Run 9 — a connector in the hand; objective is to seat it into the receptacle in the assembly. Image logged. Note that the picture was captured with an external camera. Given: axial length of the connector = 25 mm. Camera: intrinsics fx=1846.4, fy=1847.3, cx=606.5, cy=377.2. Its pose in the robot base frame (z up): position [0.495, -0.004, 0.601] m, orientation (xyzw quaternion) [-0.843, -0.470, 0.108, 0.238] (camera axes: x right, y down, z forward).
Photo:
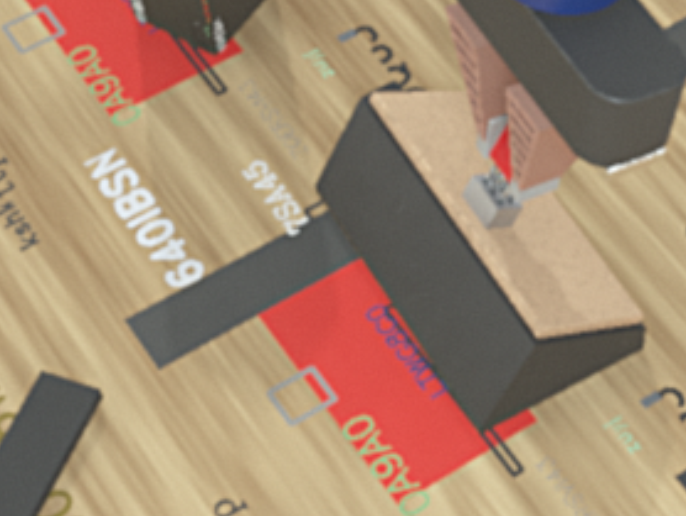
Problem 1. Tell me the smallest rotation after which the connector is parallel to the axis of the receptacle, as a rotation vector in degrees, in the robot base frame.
[0, 0, 0]

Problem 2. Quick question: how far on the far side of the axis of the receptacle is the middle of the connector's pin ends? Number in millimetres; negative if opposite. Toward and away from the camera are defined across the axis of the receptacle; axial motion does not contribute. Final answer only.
0.1

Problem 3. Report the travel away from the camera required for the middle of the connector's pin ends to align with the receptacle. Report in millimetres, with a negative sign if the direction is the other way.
-0.1

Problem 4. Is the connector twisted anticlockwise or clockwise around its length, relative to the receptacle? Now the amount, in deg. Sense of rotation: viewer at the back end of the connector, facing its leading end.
Hard to tell from this view: somewhere between 25° clockwise and 7° anticlockwise. I'd look again from closer, or from another side.

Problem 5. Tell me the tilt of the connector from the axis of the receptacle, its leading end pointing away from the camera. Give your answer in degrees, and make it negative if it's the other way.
0

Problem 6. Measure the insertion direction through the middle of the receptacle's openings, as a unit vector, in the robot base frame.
[0.00, -0.51, -0.86]

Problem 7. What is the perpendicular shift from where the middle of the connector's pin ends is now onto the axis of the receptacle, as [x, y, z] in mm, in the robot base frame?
[0.1, -0.1, 0.0]

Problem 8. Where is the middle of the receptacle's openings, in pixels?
[498, 191]

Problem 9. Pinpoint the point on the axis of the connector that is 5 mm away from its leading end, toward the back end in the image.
[506, 178]

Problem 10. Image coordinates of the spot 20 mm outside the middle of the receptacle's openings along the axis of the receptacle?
[522, 151]

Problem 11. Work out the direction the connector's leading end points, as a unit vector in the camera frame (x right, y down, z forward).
[-0.47, 0.66, 0.59]

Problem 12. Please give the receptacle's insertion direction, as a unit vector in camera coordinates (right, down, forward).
[-0.47, 0.66, 0.59]

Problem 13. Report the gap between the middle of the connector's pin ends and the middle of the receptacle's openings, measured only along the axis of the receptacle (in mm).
1.4 mm

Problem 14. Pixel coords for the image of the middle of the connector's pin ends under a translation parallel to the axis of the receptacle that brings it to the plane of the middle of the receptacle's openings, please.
[498, 191]

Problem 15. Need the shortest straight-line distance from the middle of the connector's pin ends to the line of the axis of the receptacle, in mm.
0.1 mm
